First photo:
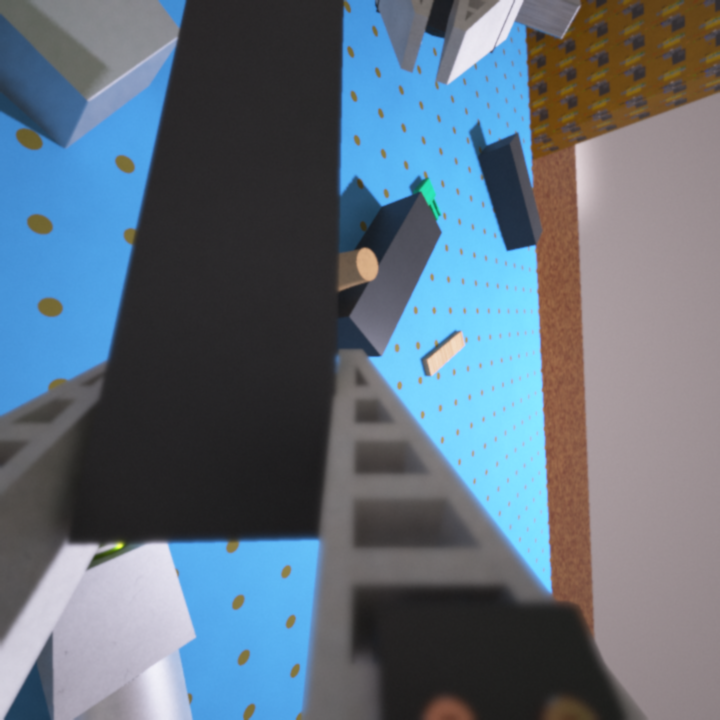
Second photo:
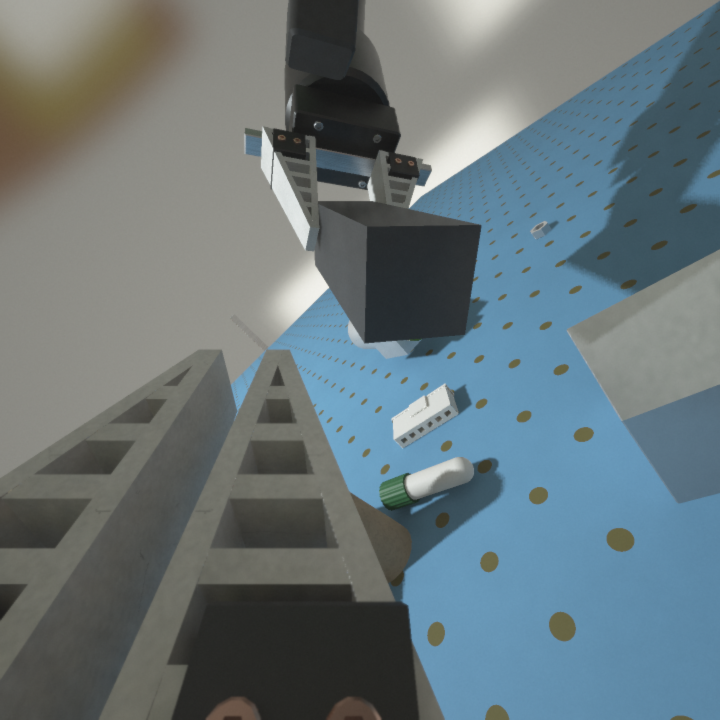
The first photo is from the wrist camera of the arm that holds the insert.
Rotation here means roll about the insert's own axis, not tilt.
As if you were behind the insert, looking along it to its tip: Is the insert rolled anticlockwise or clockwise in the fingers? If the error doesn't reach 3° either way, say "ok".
Clockwise
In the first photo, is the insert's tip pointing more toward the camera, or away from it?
Away
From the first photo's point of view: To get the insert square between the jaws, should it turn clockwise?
No
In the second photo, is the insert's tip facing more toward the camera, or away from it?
Toward
